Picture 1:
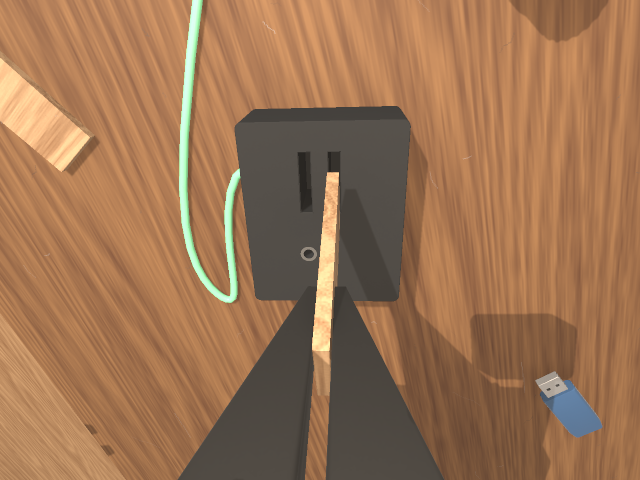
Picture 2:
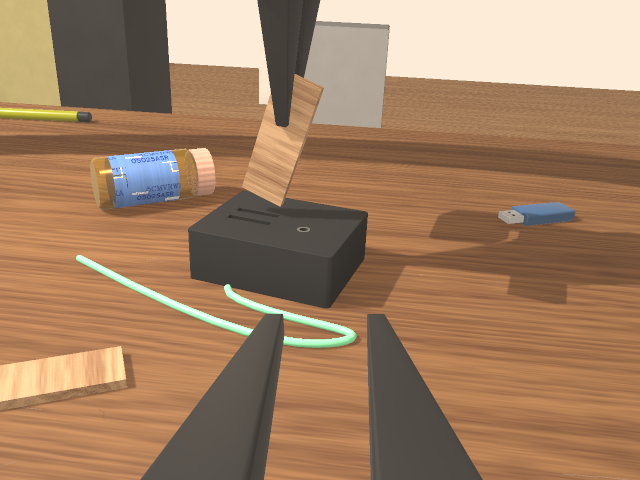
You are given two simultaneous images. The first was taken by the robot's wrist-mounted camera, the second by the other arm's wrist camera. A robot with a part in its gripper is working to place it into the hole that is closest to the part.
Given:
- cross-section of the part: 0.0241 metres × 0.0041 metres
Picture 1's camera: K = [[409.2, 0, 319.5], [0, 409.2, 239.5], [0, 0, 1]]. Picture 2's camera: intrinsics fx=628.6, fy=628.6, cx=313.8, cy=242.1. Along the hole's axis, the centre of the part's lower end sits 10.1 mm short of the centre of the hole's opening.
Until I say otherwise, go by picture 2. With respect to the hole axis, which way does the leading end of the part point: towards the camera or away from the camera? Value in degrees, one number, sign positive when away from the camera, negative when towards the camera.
9

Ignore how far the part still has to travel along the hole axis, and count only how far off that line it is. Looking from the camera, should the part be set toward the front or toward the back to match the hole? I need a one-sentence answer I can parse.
It should be set toward the back.

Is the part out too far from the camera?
No

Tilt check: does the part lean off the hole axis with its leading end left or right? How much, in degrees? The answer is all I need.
16 degrees left
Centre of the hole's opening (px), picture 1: (334, 183)
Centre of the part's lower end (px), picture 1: (333, 199)
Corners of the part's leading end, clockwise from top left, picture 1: (327, 172), (338, 172), (340, 223), (329, 222)
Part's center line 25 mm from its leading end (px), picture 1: (330, 248)
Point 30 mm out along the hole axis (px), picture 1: (332, 214)
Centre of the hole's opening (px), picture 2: (258, 212)
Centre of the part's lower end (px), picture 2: (262, 195)
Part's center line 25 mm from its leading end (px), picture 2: (275, 156)
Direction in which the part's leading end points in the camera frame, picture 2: [-0.32, 0.80, 0.51]
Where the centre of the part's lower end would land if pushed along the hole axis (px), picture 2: (262, 213)
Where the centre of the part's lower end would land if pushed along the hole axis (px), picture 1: (334, 189)

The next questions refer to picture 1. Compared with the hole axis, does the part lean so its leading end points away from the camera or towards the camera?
Towards
